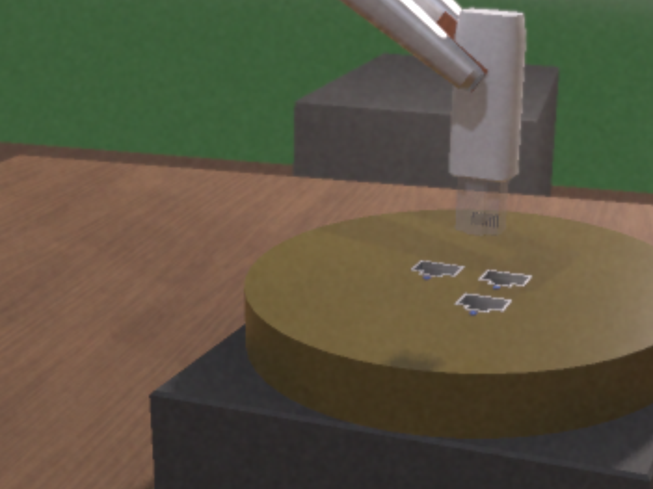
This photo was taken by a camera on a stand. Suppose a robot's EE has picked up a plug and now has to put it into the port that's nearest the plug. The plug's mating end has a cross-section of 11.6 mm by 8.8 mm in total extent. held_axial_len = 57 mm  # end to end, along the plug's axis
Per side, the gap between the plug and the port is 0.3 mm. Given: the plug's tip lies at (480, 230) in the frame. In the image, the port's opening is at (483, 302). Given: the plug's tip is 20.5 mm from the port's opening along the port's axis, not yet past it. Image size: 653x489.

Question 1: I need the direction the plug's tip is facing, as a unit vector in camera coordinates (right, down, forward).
[-0.07, 0.97, 0.24]

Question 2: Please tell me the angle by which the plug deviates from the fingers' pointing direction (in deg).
55

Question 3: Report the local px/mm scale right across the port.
3.7
